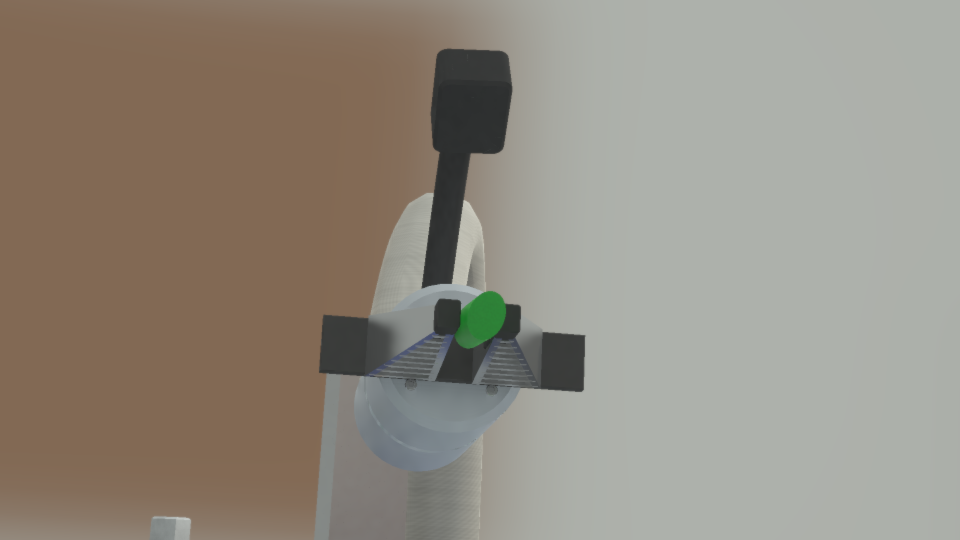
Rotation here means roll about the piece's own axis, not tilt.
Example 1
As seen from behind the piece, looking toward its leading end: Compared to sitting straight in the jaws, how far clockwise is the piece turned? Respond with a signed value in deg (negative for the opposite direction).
-17.0

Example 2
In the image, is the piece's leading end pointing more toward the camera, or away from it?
Toward
